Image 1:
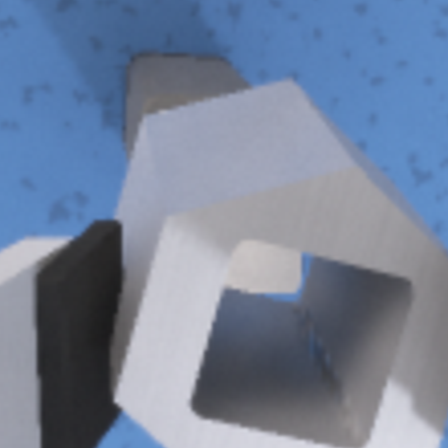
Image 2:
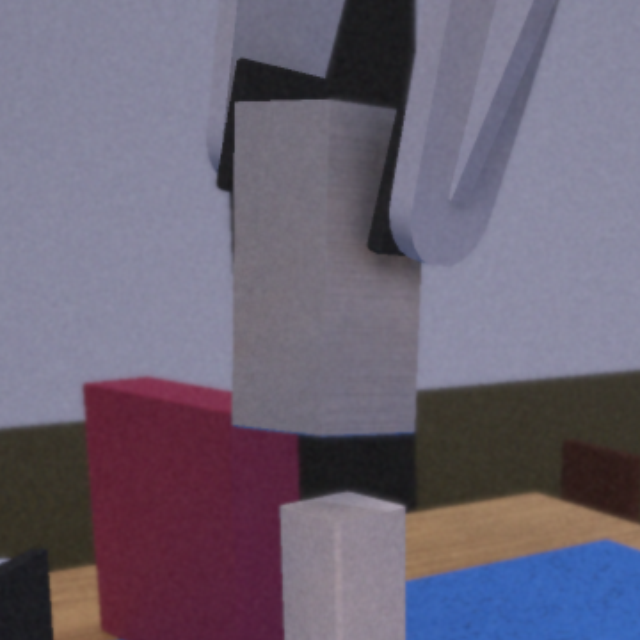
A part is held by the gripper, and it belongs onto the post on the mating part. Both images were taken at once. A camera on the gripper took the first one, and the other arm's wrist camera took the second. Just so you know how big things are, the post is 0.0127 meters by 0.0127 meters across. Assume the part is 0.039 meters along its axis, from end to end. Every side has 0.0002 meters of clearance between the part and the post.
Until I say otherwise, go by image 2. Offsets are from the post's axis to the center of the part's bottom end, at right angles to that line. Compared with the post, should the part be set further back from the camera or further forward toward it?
Further back
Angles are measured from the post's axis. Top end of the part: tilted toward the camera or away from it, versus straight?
Away
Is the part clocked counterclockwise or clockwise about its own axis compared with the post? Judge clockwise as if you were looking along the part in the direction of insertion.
clockwise
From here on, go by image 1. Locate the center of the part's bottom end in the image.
(249, 219)
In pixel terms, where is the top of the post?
(238, 227)
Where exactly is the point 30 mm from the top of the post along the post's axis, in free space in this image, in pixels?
(268, 288)
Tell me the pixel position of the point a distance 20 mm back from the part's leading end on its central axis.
(273, 276)
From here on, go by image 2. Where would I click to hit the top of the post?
(342, 506)
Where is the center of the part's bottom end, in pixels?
(326, 424)
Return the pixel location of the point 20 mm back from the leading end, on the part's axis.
(330, 271)
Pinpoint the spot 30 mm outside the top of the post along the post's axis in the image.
(338, 284)
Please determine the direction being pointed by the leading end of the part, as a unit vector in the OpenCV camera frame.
[-0.05, 0.98, 0.19]
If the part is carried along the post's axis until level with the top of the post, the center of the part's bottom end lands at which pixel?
(328, 510)
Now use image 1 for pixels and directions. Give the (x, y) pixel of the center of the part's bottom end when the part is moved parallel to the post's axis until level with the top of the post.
(238, 199)
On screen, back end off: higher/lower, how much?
Lower, 4°
